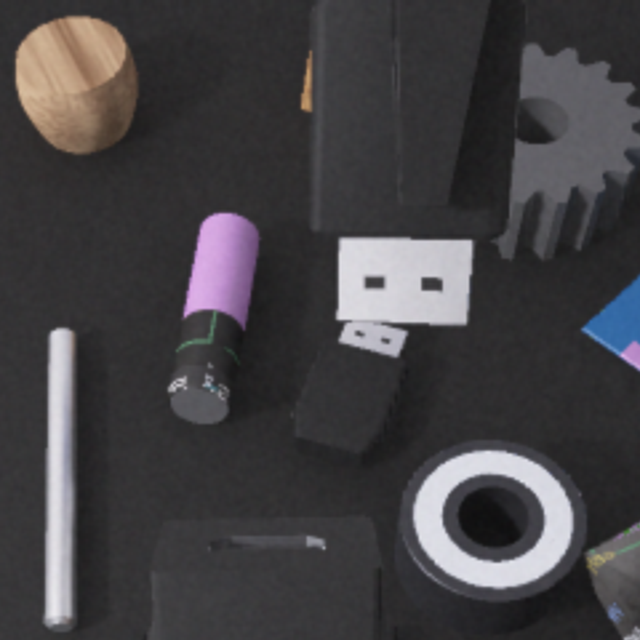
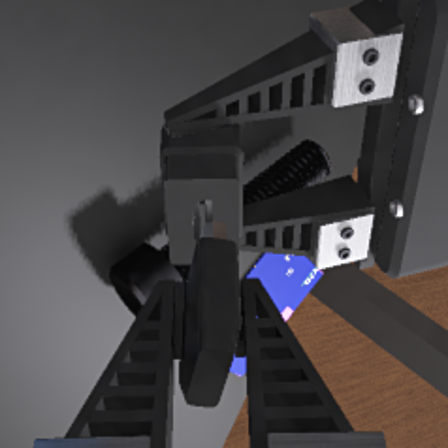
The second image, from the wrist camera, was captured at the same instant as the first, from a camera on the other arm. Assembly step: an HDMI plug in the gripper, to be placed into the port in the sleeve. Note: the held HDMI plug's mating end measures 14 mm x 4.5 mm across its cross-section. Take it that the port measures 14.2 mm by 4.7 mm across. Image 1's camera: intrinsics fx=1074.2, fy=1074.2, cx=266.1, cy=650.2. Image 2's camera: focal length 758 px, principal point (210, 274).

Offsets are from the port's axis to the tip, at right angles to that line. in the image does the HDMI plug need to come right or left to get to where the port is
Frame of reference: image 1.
left
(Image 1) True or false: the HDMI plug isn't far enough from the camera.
True
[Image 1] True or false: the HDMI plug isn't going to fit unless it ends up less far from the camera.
False
